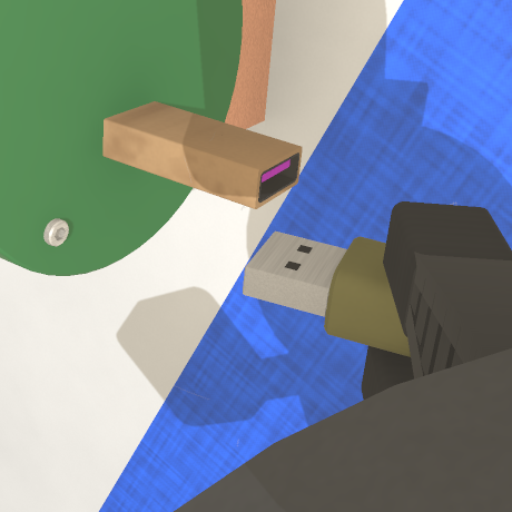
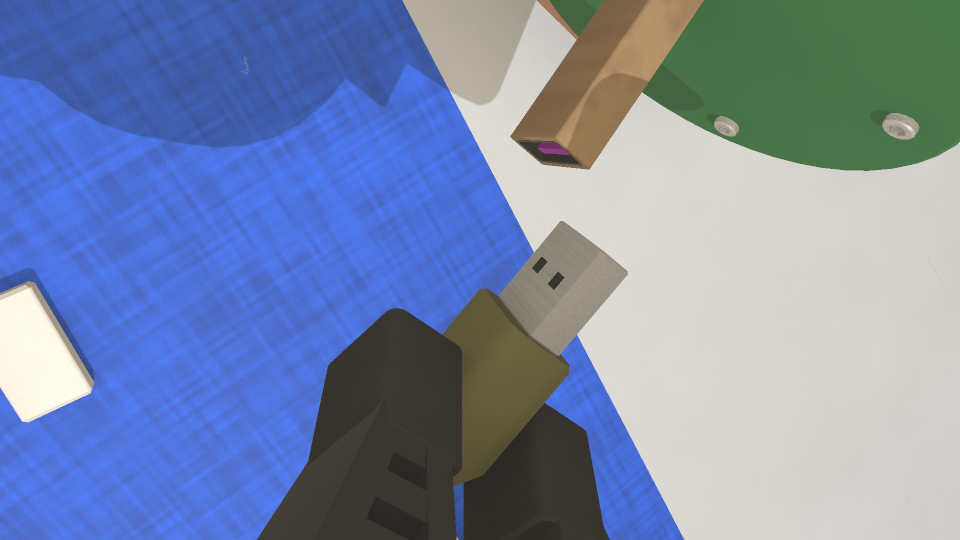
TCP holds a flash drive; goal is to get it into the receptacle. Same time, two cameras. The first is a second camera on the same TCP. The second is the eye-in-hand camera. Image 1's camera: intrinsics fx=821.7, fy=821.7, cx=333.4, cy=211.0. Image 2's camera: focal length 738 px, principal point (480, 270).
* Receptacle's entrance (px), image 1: (279, 177)
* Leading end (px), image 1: (258, 261)
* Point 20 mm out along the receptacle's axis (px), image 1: (384, 211)
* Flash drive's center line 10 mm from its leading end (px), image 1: (326, 279)
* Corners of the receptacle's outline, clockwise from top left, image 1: (261, 174), (298, 154), (295, 179), (259, 201)
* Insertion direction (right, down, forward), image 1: [-0.88, -0.30, 0.36]
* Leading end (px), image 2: (593, 244)
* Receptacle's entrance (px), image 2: (548, 152)
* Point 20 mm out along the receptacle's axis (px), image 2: (471, 264)
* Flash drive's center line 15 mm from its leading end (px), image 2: (509, 345)
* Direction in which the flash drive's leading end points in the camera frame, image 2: [0.63, -0.77, -0.10]
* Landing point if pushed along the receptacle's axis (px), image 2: (652, 156)
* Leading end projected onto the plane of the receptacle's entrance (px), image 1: (187, 234)
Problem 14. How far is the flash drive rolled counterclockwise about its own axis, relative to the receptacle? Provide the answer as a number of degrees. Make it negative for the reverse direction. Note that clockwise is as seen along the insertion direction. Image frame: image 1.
0
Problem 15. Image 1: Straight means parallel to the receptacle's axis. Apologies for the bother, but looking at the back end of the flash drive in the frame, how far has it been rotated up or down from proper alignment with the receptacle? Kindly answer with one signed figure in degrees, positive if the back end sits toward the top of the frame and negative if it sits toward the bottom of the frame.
+5°
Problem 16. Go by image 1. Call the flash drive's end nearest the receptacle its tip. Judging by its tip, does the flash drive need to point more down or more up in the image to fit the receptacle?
up
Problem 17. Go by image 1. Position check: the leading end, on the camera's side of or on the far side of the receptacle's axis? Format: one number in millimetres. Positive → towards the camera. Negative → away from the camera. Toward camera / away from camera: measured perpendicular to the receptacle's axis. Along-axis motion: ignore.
22.9
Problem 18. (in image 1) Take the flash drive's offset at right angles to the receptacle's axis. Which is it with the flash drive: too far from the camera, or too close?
Too close to the camera, 22.9 mm.
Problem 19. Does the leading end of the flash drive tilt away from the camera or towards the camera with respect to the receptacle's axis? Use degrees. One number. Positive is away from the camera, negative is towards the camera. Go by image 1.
-10
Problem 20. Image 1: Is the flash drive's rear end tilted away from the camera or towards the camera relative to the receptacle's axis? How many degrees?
10° away
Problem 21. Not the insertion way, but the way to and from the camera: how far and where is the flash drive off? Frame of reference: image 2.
23.9 mm too close to the camera
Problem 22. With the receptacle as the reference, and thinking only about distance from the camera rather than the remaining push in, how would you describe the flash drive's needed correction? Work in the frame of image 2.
Further from the camera
